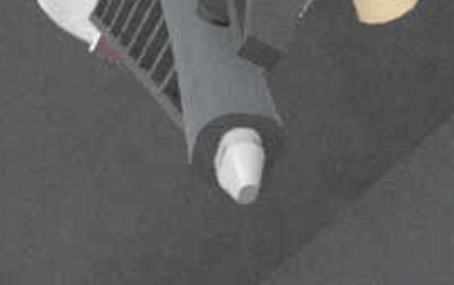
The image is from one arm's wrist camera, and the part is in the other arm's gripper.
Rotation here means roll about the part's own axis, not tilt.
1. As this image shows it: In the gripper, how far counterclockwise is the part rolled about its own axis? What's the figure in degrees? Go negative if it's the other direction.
15
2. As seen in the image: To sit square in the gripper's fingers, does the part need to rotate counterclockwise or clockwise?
clockwise
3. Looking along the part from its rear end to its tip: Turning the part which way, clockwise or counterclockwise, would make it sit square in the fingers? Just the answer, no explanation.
counterclockwise
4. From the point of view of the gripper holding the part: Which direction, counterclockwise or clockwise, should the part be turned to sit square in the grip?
counterclockwise
